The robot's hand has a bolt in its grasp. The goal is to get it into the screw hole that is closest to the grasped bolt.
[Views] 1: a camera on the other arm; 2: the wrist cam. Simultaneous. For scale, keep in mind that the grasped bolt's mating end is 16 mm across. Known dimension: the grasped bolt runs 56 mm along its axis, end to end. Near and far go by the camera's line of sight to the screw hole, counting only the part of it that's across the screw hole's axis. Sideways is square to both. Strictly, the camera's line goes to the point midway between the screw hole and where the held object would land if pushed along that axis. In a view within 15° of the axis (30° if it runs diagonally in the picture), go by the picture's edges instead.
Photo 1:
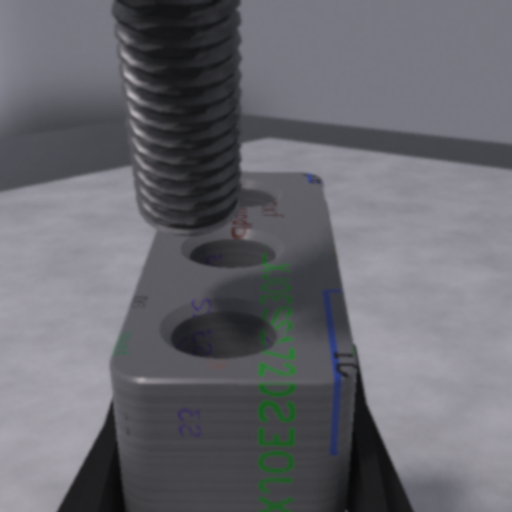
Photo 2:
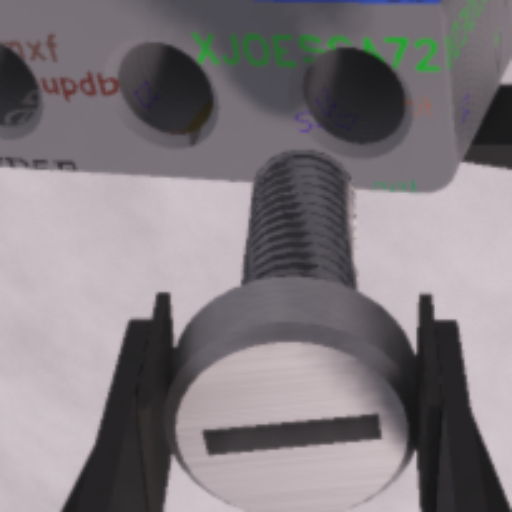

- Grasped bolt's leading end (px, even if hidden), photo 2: (303, 193)
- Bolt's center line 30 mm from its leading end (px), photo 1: (176, 8)
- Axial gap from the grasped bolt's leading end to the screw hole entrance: 20 mm
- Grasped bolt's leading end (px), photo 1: (189, 205)
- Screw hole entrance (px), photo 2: (350, 102)

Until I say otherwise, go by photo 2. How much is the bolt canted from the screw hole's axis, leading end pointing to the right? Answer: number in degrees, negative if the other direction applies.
-14.3
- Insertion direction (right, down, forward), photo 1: [-0.01, 0.87, 0.50]
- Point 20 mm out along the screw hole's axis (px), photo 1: (220, 208)

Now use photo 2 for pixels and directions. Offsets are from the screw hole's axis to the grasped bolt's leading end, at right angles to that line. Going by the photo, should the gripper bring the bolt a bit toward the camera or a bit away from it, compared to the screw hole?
A bit toward the camera, 5 mm.

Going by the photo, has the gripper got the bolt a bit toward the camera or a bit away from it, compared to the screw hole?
A bit away from the camera, 5 mm.
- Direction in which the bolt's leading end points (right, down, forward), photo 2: [0.00, -0.61, 0.79]
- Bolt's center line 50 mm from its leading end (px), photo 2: (293, 401)

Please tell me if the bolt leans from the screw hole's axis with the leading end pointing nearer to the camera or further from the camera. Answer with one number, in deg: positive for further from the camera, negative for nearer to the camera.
11.9

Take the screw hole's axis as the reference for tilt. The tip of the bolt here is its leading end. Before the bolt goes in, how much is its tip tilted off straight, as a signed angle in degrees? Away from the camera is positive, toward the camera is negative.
+11.9°
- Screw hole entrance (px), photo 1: (223, 326)
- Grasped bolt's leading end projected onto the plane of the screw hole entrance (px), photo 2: (344, 128)
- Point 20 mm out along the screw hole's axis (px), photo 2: (308, 166)
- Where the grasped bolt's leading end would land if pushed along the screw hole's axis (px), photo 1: (195, 321)
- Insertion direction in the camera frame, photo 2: [0.31, -0.62, 0.72]
